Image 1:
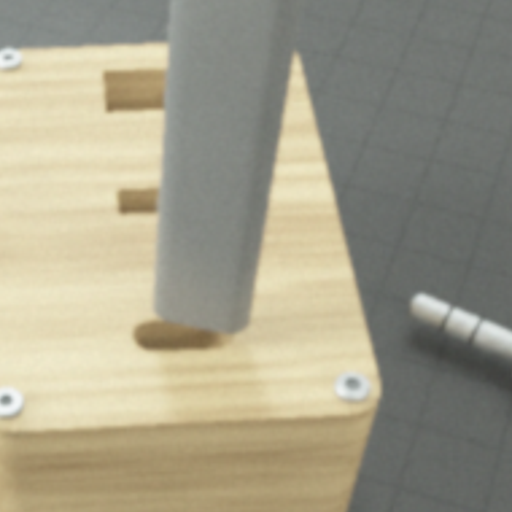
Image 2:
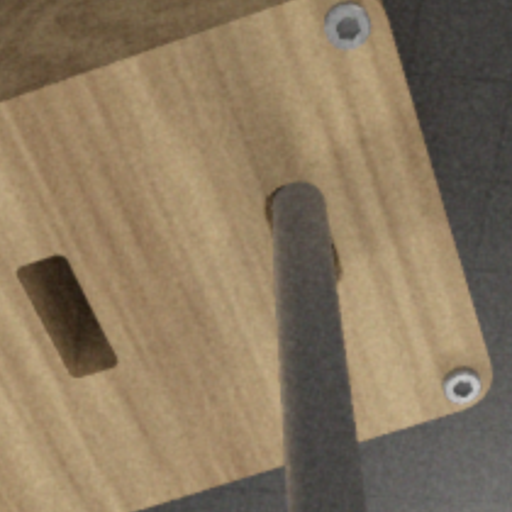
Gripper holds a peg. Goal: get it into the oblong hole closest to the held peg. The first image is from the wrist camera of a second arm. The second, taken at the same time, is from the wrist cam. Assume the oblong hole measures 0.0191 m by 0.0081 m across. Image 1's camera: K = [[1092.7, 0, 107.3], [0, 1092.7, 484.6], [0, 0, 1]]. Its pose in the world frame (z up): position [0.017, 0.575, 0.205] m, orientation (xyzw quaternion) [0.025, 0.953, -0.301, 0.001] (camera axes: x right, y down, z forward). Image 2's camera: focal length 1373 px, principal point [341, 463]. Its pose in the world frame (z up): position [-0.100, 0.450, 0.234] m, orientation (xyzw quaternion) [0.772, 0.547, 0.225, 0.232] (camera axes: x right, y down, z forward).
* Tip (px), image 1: [200, 312]
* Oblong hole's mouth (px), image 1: [183, 333]
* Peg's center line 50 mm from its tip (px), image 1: [227, 75]
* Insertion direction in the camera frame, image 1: [0.02, 0.57, 0.82]
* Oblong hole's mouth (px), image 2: [304, 241]
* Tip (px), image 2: [299, 241]
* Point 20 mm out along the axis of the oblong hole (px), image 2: [314, 309]
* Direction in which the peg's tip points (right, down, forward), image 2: [-0.07, -0.59, 0.81]
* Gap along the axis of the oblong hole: 5.4 mm
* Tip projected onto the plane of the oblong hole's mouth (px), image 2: [297, 223]
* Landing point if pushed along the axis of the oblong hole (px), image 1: [199, 332]

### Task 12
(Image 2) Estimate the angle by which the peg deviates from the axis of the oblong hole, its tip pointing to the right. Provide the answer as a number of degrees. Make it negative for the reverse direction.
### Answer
1

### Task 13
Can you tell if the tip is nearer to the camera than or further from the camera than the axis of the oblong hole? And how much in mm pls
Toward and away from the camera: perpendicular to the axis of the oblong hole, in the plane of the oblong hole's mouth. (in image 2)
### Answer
Nearer, 3.0 mm

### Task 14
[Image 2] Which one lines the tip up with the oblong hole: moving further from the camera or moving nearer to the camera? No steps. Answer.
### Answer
Further

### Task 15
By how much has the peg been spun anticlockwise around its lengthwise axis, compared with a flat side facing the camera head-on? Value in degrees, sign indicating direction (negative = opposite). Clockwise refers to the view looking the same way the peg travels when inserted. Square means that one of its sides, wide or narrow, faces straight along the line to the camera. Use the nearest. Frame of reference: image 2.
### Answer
-5

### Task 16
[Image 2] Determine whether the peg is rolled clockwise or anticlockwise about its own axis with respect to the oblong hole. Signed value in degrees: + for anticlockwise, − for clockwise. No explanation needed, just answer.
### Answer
-18

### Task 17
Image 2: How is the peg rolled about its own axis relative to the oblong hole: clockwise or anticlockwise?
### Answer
Clockwise

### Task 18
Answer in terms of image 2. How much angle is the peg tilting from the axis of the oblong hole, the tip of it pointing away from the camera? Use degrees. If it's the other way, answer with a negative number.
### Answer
1

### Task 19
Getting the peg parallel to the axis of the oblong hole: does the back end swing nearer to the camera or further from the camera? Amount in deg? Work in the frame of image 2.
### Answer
Further, 1°

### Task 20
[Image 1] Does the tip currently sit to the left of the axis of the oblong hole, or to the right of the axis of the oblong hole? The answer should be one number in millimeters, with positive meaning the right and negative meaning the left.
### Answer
3.1

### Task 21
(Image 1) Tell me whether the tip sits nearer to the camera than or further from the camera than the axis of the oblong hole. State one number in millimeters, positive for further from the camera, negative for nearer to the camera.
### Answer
0.5
